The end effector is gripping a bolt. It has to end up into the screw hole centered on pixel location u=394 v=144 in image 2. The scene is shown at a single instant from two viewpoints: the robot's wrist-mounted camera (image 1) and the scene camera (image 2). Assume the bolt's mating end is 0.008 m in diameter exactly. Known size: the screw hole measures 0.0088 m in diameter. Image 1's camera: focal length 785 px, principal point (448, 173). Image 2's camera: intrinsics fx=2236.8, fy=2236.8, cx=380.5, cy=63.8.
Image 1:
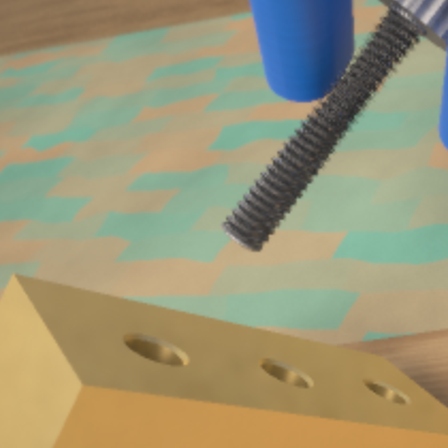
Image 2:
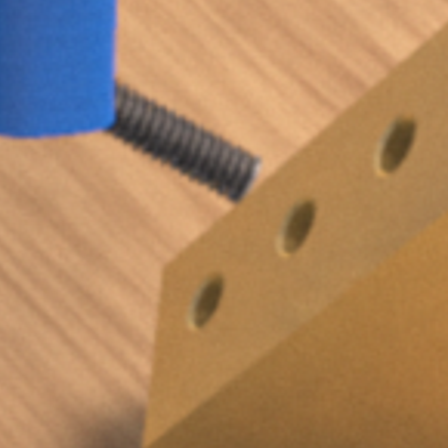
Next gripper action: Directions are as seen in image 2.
Swing the bolt's rear end 12° towards the camera, pivoting on its leading end. Shift the bolt 14 mm up in the image and 1 mm towards the camera. Then slide it straight in.
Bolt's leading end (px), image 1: (240, 238)
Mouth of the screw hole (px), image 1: (156, 349)
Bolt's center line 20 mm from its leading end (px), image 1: (314, 142)
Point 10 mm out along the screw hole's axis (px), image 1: (185, 287)
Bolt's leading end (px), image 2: (249, 181)
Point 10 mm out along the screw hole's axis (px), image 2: (338, 115)
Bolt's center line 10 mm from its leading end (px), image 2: (187, 148)
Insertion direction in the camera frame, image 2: [0.79, 0.42, 0.44]
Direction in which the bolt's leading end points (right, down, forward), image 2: [0.85, 0.48, 0.23]
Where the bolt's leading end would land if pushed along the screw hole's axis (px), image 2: (348, 230)
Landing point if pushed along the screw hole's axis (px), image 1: (194, 335)
